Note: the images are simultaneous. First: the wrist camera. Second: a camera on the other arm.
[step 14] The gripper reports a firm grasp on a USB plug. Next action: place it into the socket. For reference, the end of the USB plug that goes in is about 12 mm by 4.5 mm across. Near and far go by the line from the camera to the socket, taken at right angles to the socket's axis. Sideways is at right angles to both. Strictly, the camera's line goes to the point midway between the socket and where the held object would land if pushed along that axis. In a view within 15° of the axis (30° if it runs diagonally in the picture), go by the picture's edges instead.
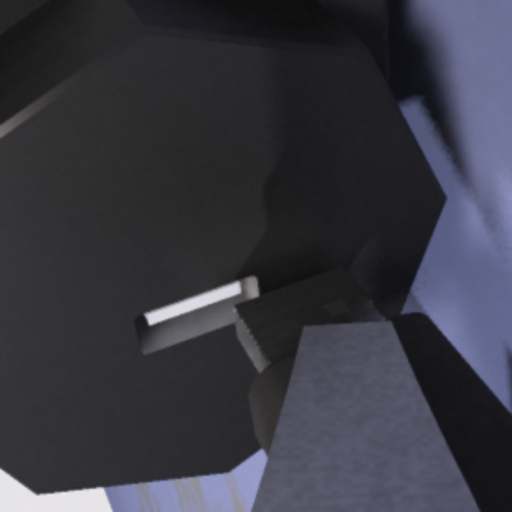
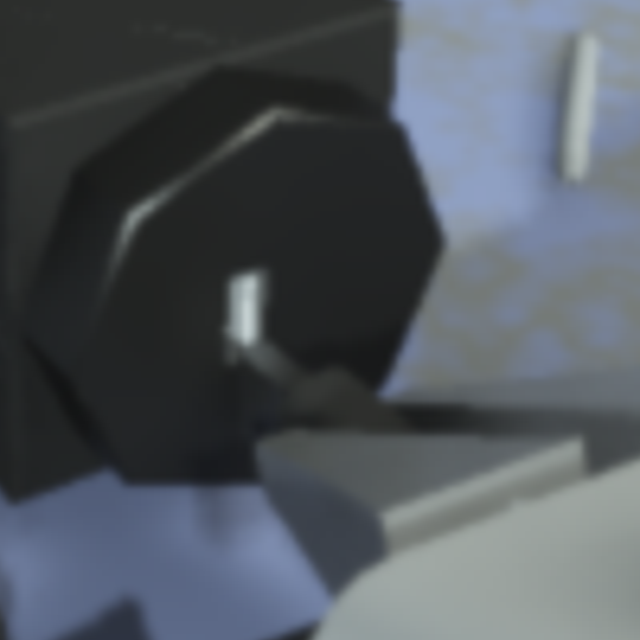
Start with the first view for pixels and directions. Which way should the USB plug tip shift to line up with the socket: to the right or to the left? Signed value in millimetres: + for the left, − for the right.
8.3
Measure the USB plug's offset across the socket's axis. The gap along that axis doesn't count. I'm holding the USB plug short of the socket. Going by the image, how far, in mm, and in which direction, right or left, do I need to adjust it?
8.3 mm, left
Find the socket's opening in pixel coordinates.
(199, 315)
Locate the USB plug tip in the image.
(290, 301)
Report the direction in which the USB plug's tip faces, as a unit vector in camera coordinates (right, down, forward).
[-0.43, -0.53, 0.73]
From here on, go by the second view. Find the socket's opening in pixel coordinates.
(246, 317)
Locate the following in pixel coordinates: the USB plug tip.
(250, 384)
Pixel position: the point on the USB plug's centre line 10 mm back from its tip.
(299, 425)
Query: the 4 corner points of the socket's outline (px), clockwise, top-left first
(230, 280), (265, 268), (262, 352), (227, 365)
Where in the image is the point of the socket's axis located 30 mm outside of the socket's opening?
(390, 445)
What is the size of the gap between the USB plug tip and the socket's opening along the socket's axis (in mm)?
2.1
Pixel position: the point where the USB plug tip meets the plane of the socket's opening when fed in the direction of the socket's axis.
(241, 375)
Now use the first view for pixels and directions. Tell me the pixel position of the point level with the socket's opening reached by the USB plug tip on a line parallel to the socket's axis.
(282, 288)
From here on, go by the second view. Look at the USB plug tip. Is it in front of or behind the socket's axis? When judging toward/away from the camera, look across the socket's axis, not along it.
behind
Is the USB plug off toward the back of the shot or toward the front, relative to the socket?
Toward the back
